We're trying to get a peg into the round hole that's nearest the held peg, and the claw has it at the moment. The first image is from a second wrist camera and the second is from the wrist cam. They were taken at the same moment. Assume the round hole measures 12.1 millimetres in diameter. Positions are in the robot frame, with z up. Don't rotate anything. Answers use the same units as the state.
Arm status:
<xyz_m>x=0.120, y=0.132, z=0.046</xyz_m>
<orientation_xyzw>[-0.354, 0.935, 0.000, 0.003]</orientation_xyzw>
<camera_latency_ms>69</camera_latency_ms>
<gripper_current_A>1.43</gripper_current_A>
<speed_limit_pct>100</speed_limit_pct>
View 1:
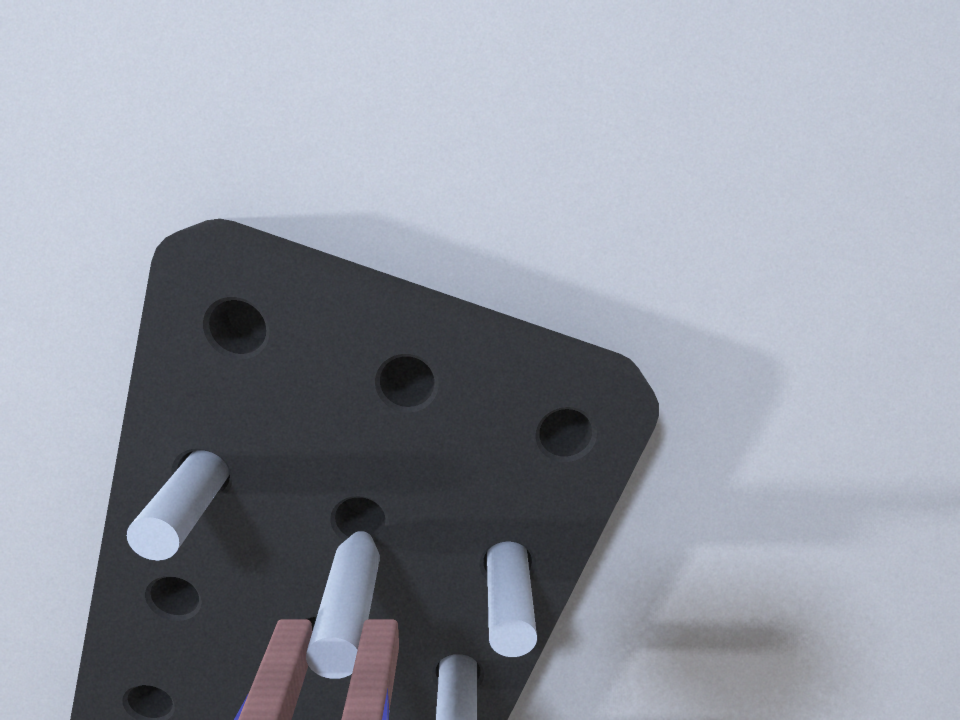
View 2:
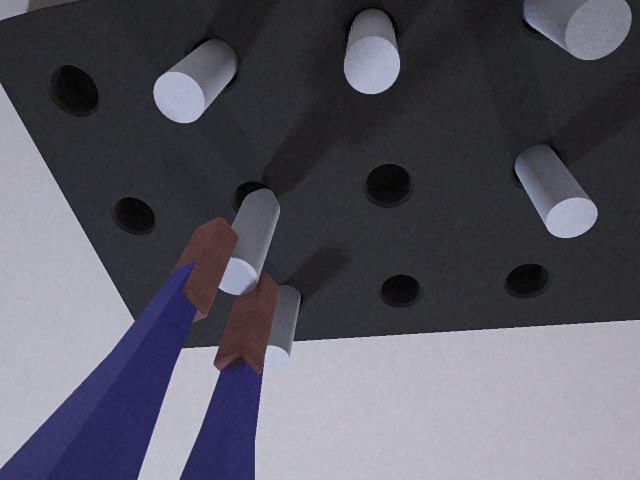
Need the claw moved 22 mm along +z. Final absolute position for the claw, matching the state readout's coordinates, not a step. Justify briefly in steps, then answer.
Now at x=0.120, y=0.132, z=0.046
Move by x=0.000, y=0.000, z=0.022
x: 0.120 + 0.000 = 0.120
y: 0.132 + 0.000 = 0.132
z: 0.046 + 0.022 = 0.068
So: x=0.120, y=0.132, z=0.068
